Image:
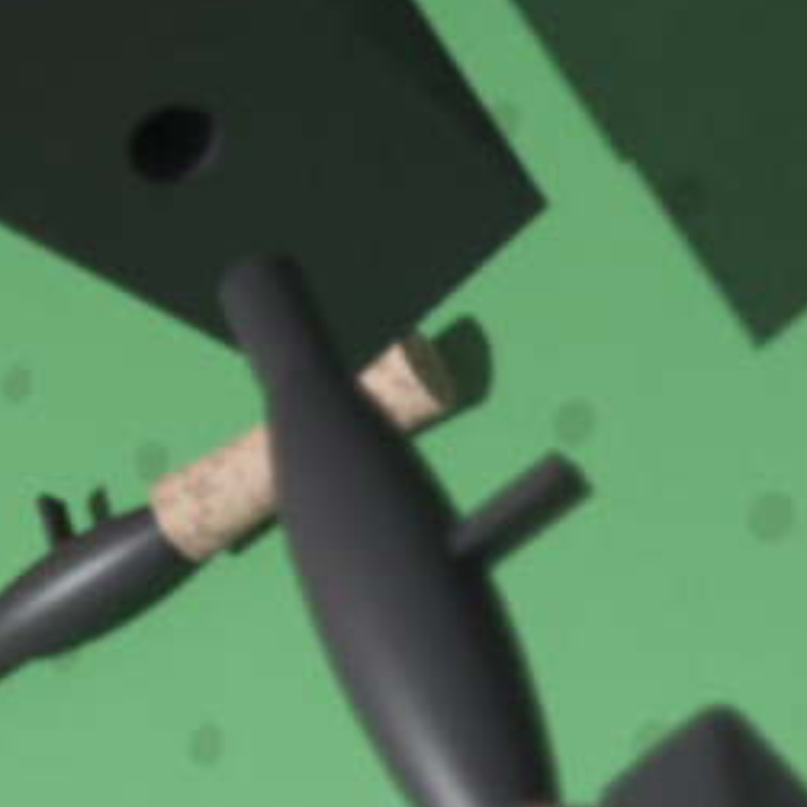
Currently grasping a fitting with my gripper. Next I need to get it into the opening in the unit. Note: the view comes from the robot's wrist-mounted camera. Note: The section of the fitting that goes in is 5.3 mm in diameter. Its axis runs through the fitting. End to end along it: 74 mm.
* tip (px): [262, 286]
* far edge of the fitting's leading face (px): [277, 313]
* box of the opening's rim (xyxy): [127, 104, 218, 183]
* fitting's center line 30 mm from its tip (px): [445, 695]
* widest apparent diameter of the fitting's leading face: 89 px
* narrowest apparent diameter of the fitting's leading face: 64 px
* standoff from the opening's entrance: 11.0 mm
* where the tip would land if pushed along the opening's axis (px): [188, 157]
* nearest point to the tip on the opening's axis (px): [247, 275]
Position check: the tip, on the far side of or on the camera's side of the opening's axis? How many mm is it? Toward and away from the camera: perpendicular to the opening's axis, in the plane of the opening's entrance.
far side, 1.4 mm
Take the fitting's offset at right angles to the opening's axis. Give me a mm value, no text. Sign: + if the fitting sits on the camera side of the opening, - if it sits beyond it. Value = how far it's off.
-1.4
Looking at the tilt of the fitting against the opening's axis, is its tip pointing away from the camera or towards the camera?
away
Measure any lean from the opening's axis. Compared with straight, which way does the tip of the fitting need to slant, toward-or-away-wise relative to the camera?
Toward the camera
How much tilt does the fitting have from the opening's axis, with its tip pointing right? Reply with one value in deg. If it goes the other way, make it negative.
5
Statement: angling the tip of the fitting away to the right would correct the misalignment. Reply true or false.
false
